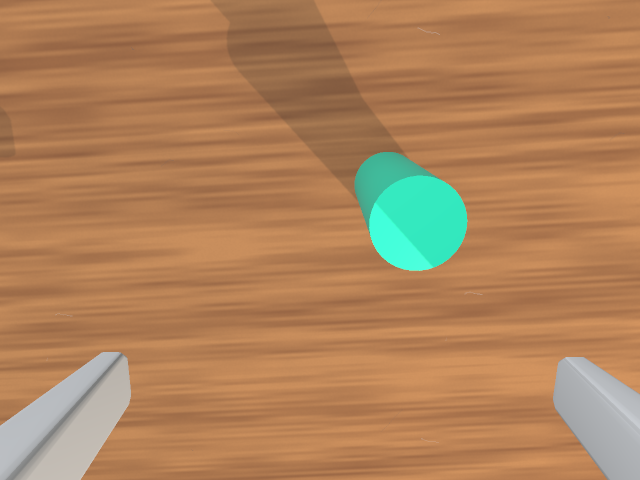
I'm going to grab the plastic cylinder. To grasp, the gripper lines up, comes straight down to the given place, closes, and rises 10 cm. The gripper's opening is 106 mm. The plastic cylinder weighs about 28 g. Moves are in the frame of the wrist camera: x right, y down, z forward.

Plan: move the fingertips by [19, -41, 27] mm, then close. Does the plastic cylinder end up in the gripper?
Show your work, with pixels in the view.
Open fingertips: [227, 217] and [577, 220]
Their height above the table: 39 mm
Way in: clear.
The fingers overlap it by 26 mm from their tips.
Width at the pads: 24 mm
Once gripped, the pads press on it head-on.
Weight: about 28 g
Center of mass: [399, 200], 5 mm horizontally from the middle of where it's gripped
The pads can hold that.
Answer: Yes.

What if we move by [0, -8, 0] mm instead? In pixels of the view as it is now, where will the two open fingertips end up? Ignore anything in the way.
[129, 345] and [555, 350]
